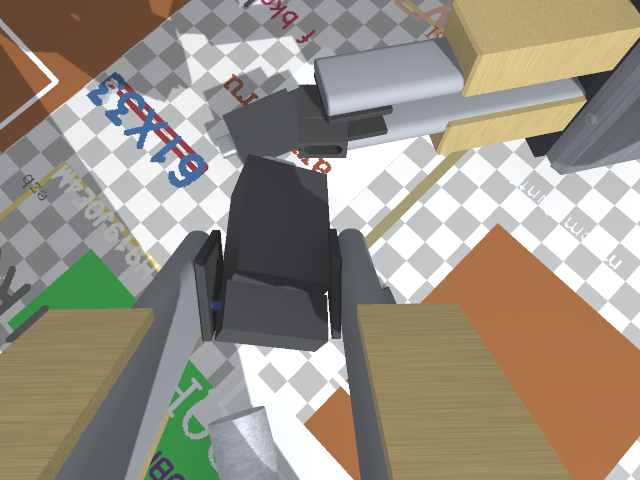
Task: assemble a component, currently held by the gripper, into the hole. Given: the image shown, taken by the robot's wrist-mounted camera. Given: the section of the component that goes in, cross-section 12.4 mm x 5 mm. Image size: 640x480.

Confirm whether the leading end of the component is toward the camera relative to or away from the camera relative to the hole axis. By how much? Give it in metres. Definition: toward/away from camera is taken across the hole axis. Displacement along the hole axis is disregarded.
toward, 0.0017 m
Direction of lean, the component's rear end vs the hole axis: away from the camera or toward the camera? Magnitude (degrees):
toward, 8 deg
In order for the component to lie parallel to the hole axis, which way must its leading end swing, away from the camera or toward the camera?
toward
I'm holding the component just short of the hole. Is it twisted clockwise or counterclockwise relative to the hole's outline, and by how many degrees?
Clockwise, 22 degrees.
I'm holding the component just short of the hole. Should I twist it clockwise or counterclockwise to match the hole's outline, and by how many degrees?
Counterclockwise, 22 degrees.
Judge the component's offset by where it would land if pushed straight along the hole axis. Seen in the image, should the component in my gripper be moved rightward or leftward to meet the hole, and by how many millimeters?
Rightward, 14.3 mm
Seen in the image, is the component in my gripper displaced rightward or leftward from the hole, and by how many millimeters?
Leftward, 14.3 mm
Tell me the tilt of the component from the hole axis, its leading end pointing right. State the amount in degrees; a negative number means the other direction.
0
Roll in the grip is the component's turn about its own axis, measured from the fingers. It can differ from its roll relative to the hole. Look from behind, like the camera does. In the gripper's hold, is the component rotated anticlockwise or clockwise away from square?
It's rotated clockwise by 22 degrees.
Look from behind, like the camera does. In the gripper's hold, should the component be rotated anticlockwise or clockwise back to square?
It should be rotated anticlockwise by 22 degrees.
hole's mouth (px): (322, 150)
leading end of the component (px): (278, 163)
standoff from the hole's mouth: 0.0065 m
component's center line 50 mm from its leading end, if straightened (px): (273, 319)
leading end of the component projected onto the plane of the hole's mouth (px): (278, 146)
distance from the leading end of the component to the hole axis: 0.0144 m
